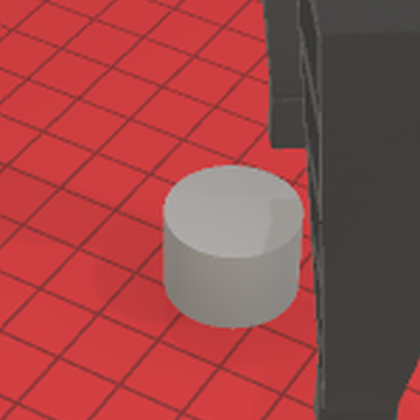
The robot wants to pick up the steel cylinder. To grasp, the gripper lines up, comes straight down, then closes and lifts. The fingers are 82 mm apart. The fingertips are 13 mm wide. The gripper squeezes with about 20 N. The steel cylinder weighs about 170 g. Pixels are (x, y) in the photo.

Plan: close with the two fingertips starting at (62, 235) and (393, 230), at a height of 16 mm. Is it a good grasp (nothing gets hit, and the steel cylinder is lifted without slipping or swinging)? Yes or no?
Yes
